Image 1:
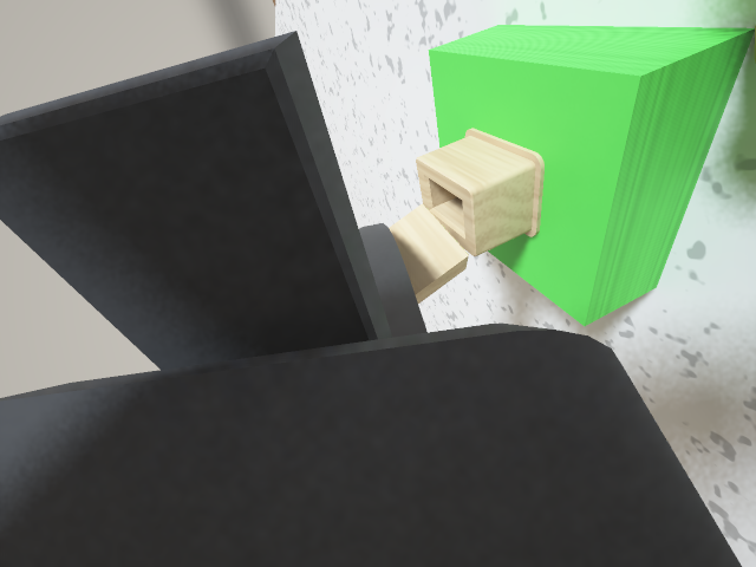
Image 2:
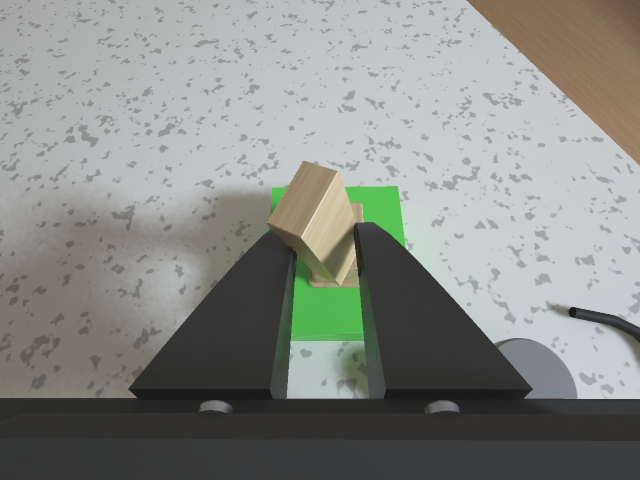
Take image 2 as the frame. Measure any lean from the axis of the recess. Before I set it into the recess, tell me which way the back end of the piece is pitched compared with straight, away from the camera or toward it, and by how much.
Toward the camera by 4°
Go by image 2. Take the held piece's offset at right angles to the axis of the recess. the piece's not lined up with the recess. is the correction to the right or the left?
to the left
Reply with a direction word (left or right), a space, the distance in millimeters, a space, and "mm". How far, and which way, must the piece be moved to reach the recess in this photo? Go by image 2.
left 1.7 mm
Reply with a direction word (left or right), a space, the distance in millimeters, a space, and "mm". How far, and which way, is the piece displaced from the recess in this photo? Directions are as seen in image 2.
right 1.7 mm
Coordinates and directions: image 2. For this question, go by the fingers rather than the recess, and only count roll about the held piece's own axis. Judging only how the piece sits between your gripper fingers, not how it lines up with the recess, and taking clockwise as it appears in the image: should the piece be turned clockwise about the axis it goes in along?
No
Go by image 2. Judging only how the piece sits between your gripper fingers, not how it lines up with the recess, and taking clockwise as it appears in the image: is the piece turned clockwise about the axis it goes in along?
Yes
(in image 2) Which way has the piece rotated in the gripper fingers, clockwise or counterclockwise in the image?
Clockwise
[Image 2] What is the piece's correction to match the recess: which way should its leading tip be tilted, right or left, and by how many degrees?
Left, 13 degrees
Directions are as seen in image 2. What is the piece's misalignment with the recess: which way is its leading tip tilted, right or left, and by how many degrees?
Right, 13 degrees
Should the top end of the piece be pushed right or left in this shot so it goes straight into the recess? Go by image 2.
Right.
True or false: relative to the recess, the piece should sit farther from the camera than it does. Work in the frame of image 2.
True
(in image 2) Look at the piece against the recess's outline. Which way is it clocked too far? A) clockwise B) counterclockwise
A
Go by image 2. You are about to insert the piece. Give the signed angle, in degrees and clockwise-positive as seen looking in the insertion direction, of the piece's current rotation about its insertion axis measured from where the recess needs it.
+29°
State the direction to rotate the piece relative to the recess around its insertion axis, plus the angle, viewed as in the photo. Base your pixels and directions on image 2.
counterclockwise, 29°
